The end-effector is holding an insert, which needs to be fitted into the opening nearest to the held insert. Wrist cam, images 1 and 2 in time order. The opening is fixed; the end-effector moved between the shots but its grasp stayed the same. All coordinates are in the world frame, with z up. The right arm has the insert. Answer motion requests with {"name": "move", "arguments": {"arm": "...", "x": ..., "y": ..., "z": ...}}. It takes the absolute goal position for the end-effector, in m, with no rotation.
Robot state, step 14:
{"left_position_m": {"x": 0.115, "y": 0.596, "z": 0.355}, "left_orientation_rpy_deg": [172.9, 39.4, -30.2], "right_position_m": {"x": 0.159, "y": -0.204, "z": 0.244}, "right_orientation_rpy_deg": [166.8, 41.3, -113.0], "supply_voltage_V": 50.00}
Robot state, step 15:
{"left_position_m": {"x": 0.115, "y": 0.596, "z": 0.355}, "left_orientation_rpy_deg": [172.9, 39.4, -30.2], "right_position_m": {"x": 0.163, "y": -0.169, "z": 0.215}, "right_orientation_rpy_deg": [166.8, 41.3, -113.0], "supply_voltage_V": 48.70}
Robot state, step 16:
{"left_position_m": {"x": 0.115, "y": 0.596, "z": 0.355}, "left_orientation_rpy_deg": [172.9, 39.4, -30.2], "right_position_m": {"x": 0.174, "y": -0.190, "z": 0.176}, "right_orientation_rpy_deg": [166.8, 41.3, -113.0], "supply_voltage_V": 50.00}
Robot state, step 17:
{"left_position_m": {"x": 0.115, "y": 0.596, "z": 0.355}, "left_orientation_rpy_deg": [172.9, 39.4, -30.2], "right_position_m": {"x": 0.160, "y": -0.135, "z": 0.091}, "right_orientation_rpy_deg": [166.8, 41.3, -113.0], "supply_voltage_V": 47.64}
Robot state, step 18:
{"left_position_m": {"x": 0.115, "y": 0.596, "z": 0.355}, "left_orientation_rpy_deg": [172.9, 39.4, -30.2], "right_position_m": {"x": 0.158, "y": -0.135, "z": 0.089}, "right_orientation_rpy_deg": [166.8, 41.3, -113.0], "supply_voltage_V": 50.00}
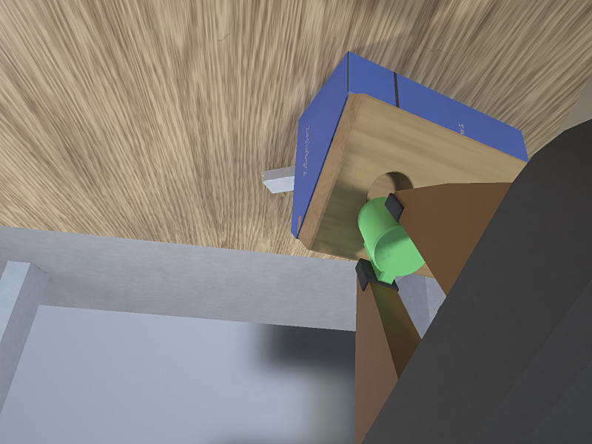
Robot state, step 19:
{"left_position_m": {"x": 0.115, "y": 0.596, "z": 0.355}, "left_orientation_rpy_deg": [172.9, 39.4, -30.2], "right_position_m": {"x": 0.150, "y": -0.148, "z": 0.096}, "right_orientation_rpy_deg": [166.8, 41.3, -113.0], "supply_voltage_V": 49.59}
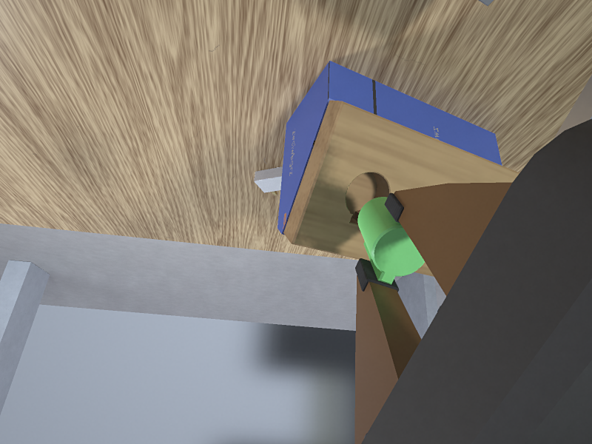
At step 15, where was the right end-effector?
{"x": 0.163, "y": -0.169, "z": 0.215}

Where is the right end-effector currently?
{"x": 0.150, "y": -0.148, "z": 0.096}

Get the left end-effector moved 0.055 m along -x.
{"name": "move", "arguments": {"arm": "left", "x": 0.060, "y": 0.596, "z": 0.355}}

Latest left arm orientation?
[172.9, 39.4, -30.2]
